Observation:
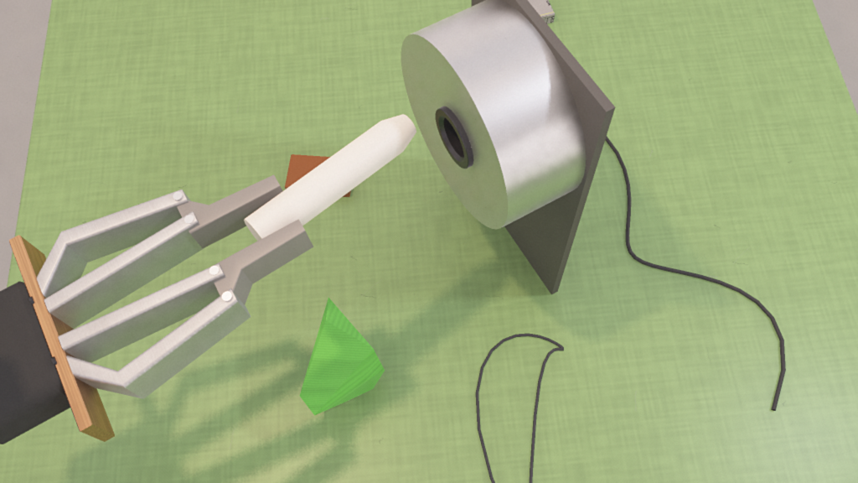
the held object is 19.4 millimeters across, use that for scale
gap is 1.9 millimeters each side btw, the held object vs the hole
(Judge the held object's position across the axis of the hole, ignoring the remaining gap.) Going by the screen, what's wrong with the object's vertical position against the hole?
It's high
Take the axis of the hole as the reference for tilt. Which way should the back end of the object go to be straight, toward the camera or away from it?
Away from the camera, by 6°.
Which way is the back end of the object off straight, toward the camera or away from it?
Toward the camera, by 6°.
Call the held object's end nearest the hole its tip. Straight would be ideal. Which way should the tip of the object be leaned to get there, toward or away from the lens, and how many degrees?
Toward the lens, 6°
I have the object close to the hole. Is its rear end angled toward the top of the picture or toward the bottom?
Bottom
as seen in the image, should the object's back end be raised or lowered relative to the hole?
it should be raised.
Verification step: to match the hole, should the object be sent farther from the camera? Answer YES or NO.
YES
